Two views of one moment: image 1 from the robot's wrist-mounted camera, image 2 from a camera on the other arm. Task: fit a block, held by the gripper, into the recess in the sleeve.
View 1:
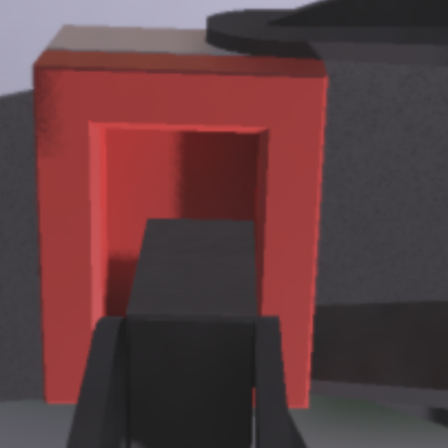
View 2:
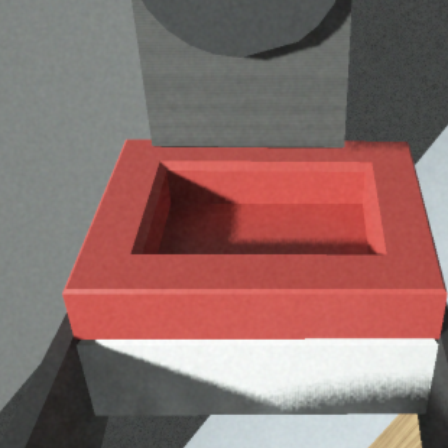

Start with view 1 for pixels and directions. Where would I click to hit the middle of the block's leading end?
[198, 309]

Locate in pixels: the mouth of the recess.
[178, 248]

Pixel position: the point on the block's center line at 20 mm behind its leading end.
[190, 412]

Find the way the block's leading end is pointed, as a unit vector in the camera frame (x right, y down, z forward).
[-0.02, -0.32, 0.95]

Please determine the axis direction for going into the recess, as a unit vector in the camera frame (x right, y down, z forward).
[-0.02, -0.32, 0.95]

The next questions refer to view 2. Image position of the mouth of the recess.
[263, 203]

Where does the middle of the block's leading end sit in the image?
[251, 124]

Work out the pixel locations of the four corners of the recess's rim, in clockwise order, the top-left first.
[165, 164], [365, 166], [377, 249], [140, 248]

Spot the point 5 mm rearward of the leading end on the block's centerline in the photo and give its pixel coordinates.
[250, 87]

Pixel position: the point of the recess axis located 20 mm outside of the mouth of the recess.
[259, 69]

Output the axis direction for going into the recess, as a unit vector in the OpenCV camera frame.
[-0.02, 0.82, 0.57]

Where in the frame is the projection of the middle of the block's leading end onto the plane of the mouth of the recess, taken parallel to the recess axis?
[255, 217]

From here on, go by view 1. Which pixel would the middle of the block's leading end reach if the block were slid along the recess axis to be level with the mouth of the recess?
[203, 255]

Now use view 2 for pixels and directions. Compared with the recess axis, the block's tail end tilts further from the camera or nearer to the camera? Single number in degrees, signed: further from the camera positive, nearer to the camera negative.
0

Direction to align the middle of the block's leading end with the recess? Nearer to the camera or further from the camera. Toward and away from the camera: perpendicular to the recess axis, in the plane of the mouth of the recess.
Further

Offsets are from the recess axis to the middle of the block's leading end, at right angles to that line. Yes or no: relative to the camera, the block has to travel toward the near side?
No

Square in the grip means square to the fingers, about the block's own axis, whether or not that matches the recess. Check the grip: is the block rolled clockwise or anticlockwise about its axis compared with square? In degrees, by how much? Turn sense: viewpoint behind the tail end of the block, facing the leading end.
Clockwise, 2°

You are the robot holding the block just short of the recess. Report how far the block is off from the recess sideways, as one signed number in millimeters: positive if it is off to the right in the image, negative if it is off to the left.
-1.1 mm

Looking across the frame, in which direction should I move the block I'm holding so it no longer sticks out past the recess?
To the right.

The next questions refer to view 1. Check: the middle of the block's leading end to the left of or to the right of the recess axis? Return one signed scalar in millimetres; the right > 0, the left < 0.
3.2
